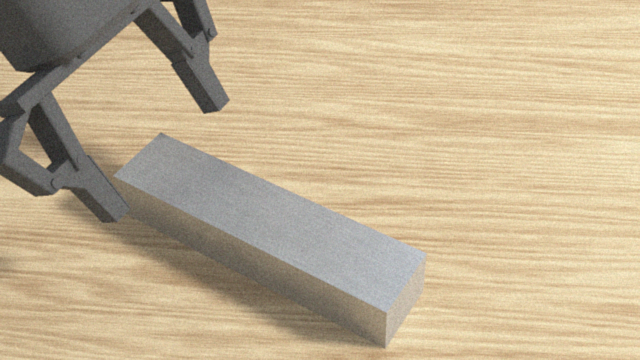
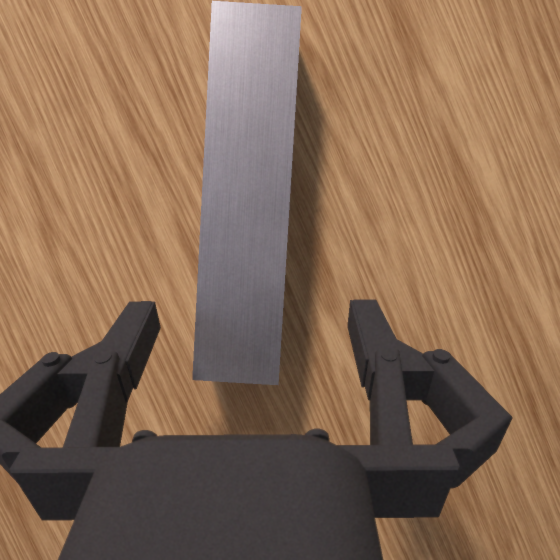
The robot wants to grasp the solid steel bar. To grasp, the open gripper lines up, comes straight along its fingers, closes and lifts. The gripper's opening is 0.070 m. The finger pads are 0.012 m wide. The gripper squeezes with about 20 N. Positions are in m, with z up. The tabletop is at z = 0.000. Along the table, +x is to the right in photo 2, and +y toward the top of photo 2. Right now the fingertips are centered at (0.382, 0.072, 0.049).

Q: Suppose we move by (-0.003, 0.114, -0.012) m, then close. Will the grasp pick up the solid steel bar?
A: No.

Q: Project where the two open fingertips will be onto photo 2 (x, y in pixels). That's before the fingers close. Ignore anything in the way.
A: (155, 18) and (336, 16)
